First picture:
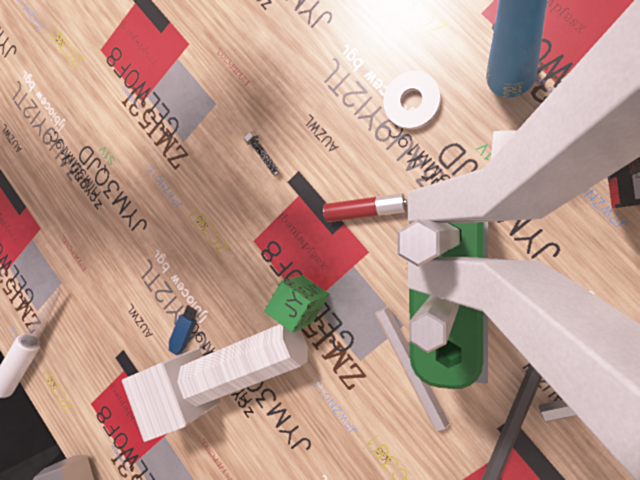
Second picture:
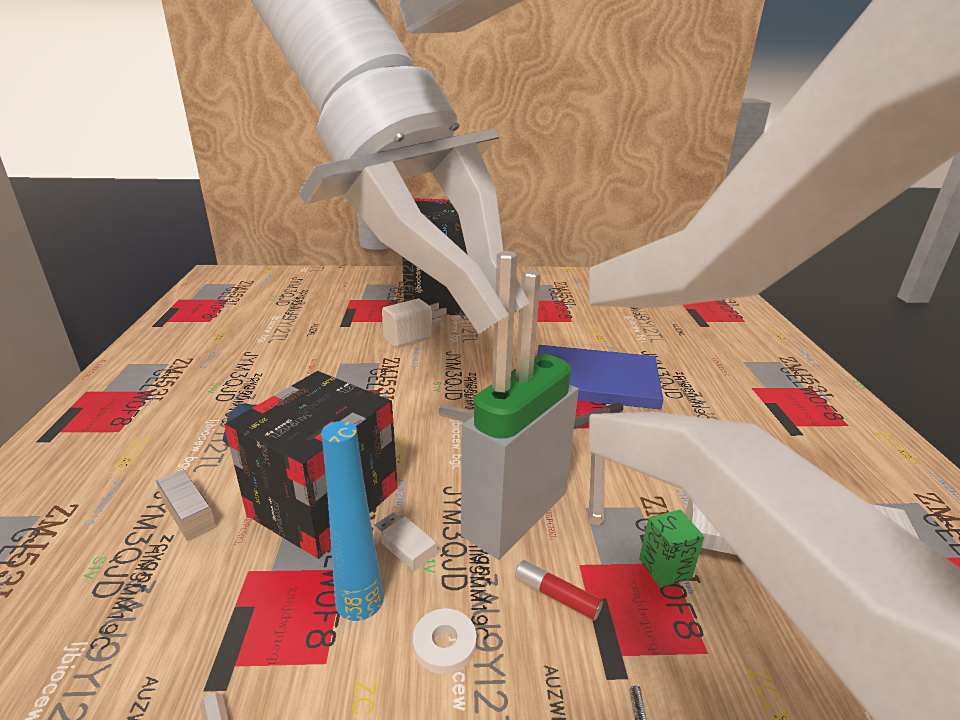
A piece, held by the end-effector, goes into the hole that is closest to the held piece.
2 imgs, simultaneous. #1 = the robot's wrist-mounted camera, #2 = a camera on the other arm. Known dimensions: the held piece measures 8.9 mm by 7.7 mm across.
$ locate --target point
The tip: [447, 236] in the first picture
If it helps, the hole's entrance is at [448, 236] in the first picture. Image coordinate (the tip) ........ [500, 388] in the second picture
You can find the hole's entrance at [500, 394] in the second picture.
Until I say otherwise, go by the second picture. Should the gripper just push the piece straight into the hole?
Yes. It's lined up and straight, so push it straight in.
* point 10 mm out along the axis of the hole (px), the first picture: [445, 237]
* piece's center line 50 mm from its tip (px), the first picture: [429, 240]
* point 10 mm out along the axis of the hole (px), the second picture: [501, 376]
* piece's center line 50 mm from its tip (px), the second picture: [505, 293]
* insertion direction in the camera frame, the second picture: [-0.02, 0.87, 0.50]
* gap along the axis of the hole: 3 mm
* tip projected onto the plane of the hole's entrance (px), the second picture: [500, 394]
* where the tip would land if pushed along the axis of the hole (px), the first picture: [448, 236]
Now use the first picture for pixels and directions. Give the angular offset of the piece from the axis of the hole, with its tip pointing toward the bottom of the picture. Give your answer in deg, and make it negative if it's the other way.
0
